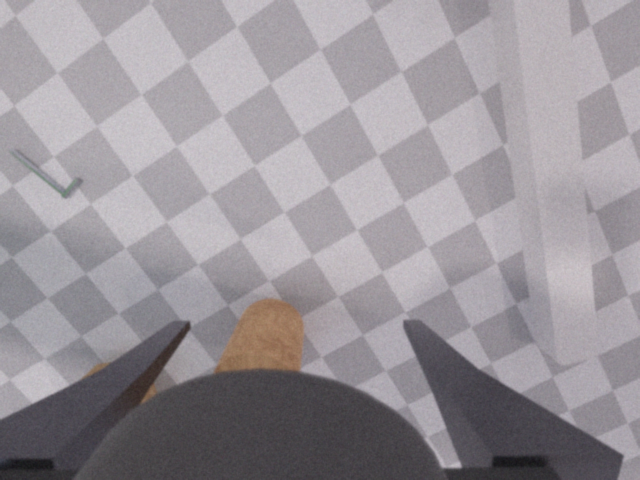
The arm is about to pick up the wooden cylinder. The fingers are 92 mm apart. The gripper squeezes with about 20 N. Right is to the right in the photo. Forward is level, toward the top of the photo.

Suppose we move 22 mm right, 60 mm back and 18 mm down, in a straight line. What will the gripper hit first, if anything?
The wooden cylinder

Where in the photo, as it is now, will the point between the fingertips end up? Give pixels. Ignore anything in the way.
(341, 408)

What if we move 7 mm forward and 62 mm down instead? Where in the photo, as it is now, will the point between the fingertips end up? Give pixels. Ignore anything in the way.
(303, 263)

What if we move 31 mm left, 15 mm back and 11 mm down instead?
(233, 340)

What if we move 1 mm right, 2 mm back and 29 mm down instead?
(301, 299)

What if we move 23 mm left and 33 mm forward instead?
(239, 250)
